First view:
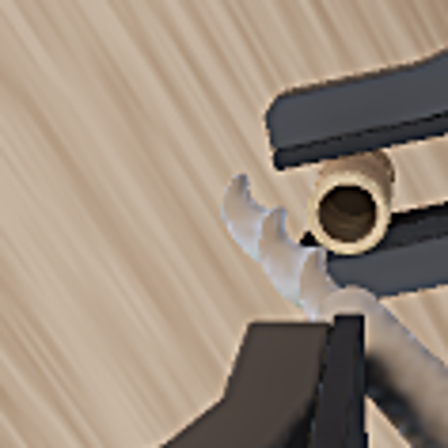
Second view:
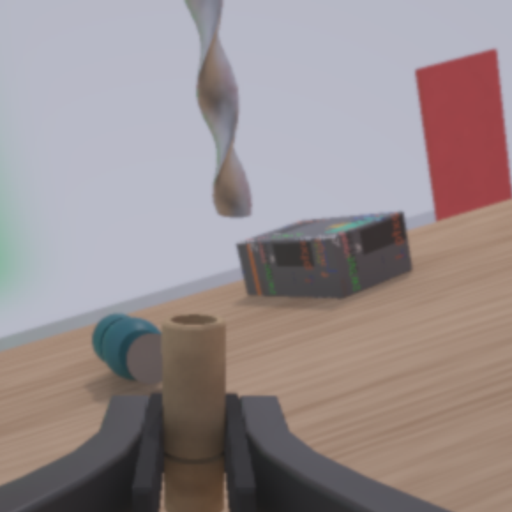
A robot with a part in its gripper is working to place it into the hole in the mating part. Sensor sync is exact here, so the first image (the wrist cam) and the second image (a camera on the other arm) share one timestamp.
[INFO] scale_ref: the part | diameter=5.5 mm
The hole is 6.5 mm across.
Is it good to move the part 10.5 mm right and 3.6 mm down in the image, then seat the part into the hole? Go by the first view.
No. Tilt the part's rear end 19.0° left and 5.5° up in the image, pivoting on its leading end. Then make that move, and slide it straight in.
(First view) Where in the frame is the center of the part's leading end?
(235, 198)
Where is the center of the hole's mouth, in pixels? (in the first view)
(347, 213)
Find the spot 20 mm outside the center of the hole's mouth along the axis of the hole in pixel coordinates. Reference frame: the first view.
(338, 247)
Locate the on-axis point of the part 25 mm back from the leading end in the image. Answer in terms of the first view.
(300, 269)
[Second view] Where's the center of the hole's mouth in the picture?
(193, 319)
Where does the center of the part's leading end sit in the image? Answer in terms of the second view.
(234, 213)
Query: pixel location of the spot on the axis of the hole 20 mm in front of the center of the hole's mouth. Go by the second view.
(193, 165)
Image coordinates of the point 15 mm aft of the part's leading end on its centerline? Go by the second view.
(219, 105)
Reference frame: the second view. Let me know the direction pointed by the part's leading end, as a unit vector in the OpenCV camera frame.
[0.16, 0.78, 0.61]
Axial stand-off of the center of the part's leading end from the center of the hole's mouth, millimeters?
13.1 mm
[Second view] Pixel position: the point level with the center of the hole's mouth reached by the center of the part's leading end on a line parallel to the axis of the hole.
(232, 305)
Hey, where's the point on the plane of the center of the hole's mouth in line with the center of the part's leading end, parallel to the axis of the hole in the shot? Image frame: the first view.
(248, 179)
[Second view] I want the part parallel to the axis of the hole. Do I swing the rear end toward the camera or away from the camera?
Away
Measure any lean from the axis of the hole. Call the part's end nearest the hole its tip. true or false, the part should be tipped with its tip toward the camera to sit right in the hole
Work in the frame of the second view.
true
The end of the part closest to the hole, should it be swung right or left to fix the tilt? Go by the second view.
It should be swung left.
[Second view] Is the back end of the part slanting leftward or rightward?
It slants leftward.
